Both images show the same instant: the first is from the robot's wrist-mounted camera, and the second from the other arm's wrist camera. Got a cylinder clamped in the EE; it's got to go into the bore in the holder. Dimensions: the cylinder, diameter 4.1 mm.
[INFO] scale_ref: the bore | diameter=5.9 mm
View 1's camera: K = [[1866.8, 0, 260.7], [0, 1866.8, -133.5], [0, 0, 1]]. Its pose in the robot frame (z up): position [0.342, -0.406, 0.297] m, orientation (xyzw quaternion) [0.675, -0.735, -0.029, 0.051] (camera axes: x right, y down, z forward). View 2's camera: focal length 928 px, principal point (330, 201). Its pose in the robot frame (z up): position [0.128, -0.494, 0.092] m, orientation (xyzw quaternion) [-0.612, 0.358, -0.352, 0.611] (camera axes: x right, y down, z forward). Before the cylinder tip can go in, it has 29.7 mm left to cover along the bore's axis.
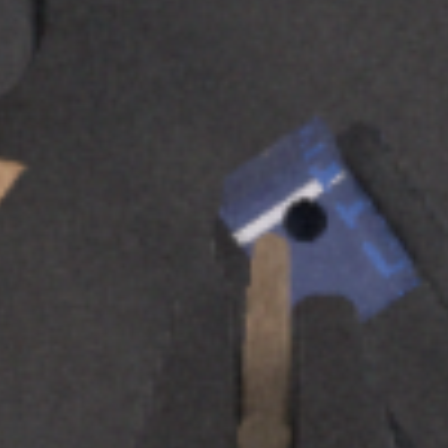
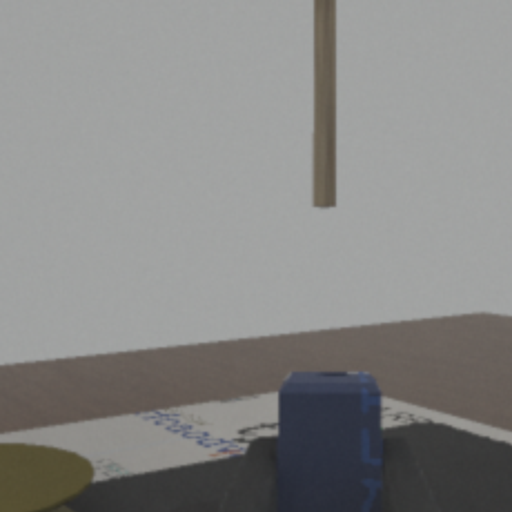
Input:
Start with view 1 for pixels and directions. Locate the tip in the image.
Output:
(270, 251)
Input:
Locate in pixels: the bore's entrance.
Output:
(304, 220)
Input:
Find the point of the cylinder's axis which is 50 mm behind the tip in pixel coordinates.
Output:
(265, 381)
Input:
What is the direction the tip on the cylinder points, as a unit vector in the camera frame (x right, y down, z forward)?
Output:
[0.01, -0.02, 1.00]
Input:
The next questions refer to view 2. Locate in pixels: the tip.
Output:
(324, 206)
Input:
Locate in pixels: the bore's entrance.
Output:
(334, 374)
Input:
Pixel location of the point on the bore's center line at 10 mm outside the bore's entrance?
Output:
(334, 316)
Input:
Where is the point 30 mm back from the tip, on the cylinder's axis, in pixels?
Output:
(324, 45)
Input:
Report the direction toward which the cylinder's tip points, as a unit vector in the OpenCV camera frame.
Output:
[0.00, 1.00, -0.10]
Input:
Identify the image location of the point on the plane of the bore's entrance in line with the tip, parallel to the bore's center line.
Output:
(323, 371)
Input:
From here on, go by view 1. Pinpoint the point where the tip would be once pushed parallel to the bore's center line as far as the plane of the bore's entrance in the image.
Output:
(271, 198)
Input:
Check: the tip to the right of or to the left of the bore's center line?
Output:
Left
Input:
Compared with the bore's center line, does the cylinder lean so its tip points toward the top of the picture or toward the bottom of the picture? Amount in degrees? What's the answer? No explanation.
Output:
0 degrees
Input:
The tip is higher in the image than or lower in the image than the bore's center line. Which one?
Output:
Higher
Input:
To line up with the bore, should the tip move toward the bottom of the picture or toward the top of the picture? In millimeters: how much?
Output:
Down, 3 mm
